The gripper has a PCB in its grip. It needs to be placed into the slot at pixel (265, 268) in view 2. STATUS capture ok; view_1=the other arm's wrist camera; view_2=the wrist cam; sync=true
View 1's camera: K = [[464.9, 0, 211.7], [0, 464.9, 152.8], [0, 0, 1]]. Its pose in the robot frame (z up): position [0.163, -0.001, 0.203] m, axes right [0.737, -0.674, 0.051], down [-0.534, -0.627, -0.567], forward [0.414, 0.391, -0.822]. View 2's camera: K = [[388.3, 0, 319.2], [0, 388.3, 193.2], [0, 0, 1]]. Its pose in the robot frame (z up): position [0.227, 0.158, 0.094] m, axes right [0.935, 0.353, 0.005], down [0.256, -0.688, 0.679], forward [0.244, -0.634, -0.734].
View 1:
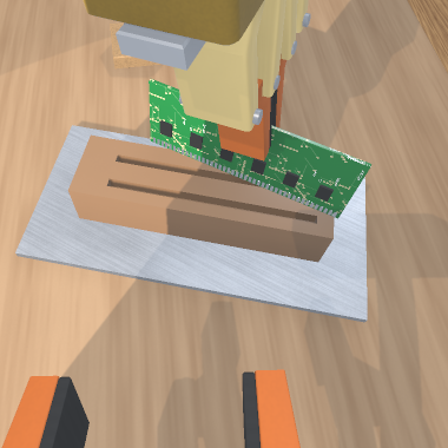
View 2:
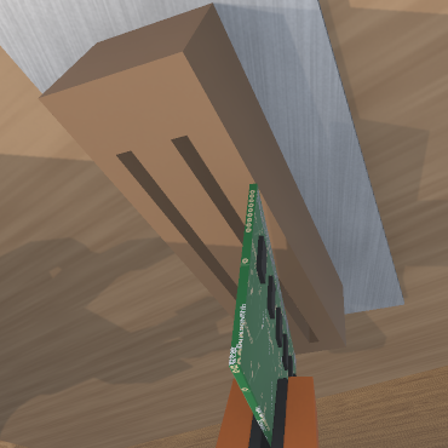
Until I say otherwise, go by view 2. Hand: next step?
Swing the PCB's back end 3 deg left, pivoting on its leading end. Roll it 14 deg counterclockwise, as seen from its back end. Shift the PCB 4.7 mm left and 9.9 mm toward the camera. Then slide it straight in.
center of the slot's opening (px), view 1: (216, 175)
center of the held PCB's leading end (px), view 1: (241, 177)
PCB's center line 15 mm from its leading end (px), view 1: (246, 157)
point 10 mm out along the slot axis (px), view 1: (217, 163)
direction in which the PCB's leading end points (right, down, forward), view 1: [-0.09, 0.59, 0.80]
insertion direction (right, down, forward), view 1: [-0.05, 0.57, 0.82]
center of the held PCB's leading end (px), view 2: (279, 295)
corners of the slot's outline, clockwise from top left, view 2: (171, 140), (187, 136), (319, 341), (309, 342)
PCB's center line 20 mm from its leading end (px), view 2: (277, 365)
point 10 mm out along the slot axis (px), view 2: (261, 300)
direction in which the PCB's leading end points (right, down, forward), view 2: [-0.05, -0.69, 0.72]
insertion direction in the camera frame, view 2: [0.00, -0.68, 0.73]
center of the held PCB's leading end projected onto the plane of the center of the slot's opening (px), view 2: (279, 289)
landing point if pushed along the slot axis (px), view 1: (240, 179)
